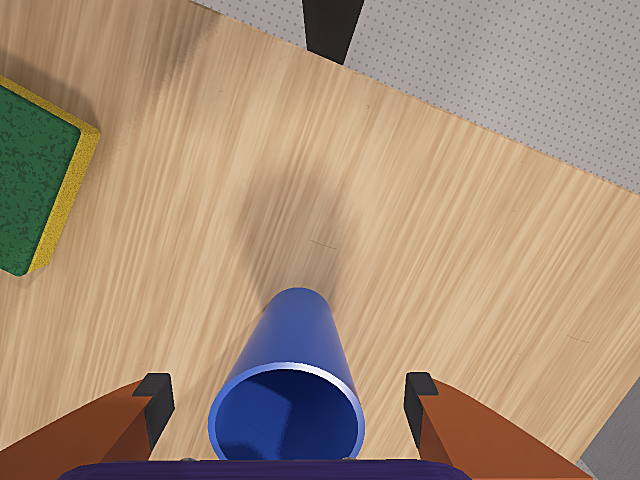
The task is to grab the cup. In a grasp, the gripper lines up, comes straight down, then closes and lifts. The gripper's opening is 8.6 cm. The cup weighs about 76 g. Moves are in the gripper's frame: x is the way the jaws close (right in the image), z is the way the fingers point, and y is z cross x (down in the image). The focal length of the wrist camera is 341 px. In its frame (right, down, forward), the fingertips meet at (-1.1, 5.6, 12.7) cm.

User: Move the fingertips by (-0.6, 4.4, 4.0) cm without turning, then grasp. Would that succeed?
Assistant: Yes

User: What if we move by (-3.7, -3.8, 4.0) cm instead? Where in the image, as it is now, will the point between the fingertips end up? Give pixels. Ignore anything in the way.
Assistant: (212, 260)

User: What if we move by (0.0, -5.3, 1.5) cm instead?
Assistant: (289, 242)

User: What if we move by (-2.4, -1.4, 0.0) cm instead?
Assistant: (221, 359)

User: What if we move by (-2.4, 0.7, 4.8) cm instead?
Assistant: (249, 338)
